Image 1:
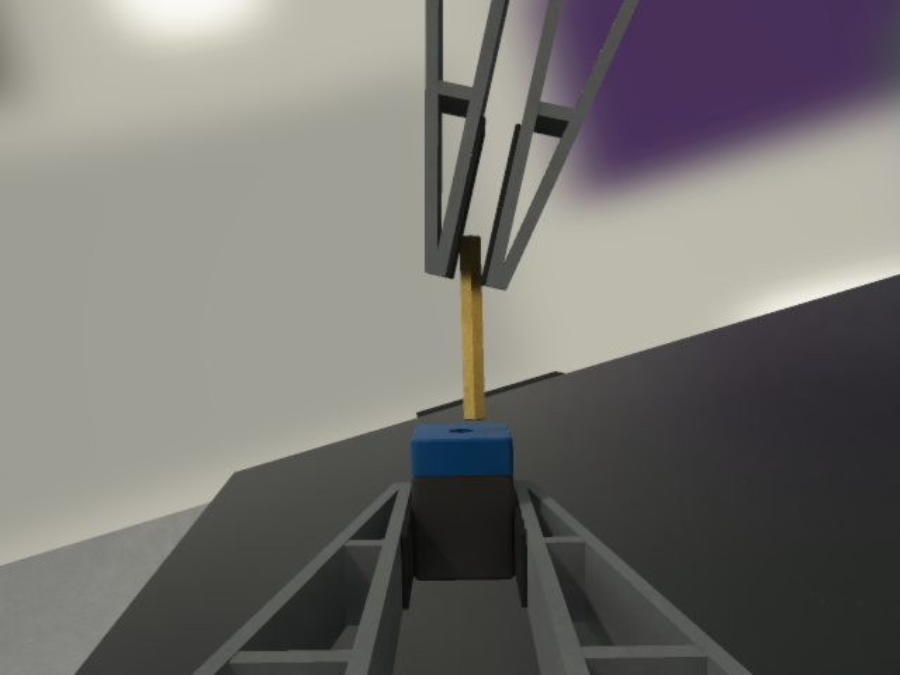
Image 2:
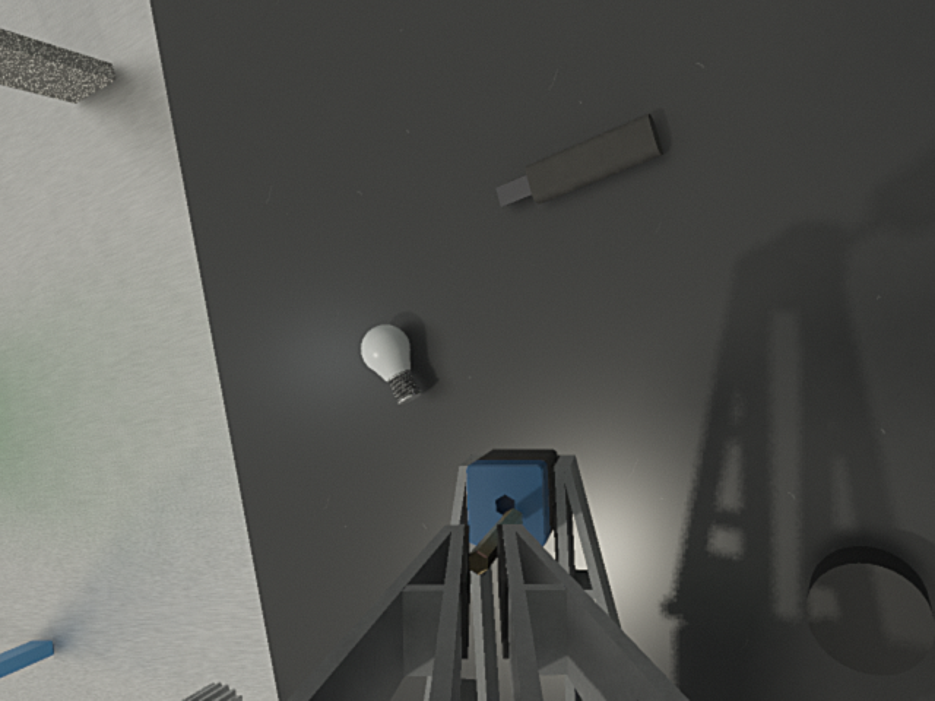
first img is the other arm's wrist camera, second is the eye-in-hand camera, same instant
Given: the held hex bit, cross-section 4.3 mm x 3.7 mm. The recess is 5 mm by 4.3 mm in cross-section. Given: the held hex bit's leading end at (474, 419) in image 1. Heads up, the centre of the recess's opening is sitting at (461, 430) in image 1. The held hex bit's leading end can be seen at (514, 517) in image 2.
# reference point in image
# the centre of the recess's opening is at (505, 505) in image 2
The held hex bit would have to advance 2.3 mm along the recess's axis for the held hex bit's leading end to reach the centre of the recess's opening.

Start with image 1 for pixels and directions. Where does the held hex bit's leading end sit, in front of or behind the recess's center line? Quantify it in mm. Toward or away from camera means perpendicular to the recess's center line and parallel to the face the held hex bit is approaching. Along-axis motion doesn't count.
in front, 2.0 mm
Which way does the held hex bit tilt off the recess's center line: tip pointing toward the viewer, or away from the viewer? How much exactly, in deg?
0°
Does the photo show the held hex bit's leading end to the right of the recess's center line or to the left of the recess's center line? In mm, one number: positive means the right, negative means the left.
2.4
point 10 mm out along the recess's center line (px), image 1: (460, 375)
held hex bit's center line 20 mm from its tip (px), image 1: (471, 306)
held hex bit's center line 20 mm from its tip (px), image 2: (493, 543)
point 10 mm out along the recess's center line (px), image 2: (495, 516)
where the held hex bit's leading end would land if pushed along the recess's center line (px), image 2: (516, 515)
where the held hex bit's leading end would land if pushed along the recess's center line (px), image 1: (474, 432)
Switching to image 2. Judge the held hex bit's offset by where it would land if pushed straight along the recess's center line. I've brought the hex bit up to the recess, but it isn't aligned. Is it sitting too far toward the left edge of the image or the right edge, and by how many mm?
The right edge, 2.4 mm
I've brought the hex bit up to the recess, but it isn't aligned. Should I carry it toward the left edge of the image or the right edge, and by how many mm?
The left edge, 2.4 mm
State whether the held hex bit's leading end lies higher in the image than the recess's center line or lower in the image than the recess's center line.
lower
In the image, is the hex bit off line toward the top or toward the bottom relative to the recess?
Toward the bottom
